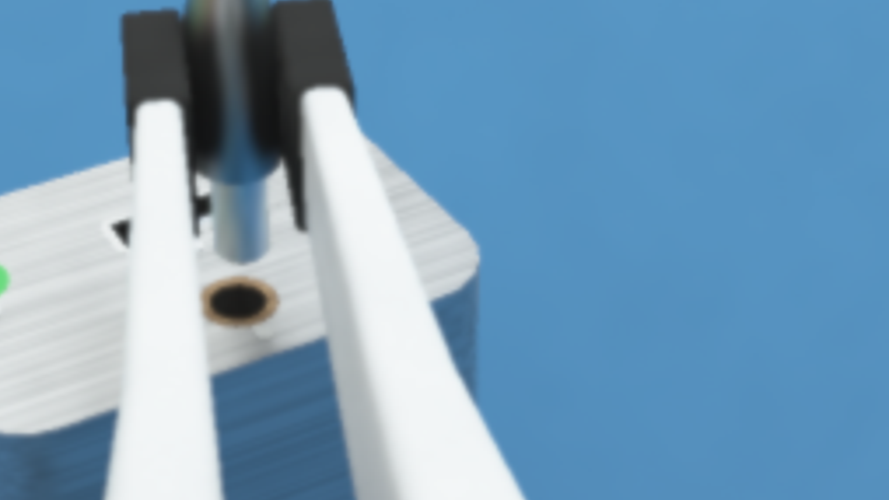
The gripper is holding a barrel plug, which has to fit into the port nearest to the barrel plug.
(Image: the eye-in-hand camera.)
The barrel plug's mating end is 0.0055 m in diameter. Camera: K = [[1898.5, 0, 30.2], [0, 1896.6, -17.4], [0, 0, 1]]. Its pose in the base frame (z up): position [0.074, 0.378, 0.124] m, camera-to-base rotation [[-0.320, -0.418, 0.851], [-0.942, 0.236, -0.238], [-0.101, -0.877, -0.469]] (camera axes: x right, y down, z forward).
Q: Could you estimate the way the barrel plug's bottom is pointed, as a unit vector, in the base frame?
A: [0.00, 0.00, -1.00]
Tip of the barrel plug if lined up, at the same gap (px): (235, 253)
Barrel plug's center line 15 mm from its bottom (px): (234, 124)
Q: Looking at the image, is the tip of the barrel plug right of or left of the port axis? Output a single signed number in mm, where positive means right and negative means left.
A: +0.7
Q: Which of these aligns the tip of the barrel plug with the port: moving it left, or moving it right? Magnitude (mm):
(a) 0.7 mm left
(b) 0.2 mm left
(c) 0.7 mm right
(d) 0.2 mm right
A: a
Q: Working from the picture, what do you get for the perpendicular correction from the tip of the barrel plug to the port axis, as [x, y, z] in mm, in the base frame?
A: [0.2, 0.7, 0.0]
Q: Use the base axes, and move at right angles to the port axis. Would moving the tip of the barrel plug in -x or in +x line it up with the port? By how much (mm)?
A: 0.2 mm +x
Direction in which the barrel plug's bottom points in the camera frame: [0.10, 0.88, 0.47]
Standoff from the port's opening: 5.9 mm
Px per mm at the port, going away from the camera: 6.3
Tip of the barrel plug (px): (242, 253)
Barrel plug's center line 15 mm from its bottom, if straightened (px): (234, 124)
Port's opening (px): (238, 301)
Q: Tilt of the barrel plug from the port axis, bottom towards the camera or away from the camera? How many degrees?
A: 0°
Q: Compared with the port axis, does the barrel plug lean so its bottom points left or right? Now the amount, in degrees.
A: 0°
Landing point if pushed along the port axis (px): (245, 301)
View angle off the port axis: 52°
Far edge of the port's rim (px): (237, 284)
